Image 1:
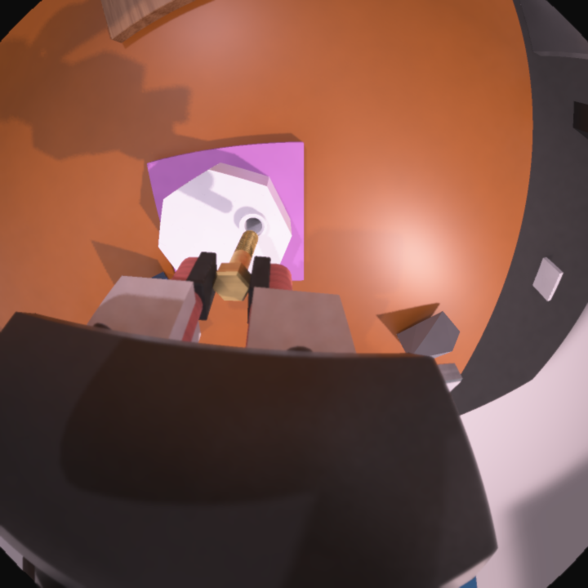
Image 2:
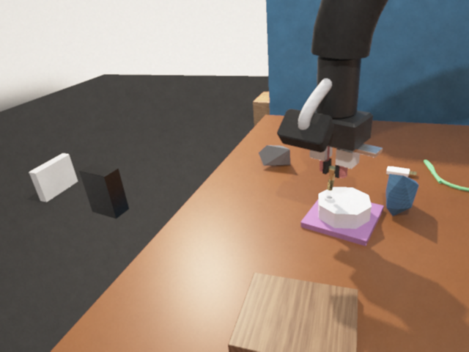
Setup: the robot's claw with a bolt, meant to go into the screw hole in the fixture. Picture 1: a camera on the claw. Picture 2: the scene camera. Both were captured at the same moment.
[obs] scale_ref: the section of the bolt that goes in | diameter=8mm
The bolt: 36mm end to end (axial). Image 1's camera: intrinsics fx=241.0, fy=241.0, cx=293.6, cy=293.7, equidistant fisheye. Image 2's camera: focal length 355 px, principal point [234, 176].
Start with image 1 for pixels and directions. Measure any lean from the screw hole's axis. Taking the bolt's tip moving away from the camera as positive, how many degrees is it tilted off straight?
-3.2°
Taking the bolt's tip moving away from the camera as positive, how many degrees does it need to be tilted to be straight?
3.2°
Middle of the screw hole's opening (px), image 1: [252, 226]
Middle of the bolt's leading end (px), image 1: [250, 237]
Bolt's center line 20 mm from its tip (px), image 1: [240, 261]
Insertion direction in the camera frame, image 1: [-0.05, -0.63, 0.78]
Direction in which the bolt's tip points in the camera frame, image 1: [0.04, -0.65, 0.76]
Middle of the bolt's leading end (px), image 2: [329, 189]
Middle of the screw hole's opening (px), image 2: [329, 196]
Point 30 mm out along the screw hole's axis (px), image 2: [330, 179]
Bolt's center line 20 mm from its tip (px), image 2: [331, 177]
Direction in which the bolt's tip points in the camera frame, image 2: [-0.01, 0.87, 0.50]
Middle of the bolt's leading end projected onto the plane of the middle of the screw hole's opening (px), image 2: [329, 196]
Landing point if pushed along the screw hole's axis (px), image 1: [253, 226]
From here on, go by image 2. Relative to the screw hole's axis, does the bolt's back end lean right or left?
Right
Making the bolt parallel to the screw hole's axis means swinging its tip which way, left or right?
Right
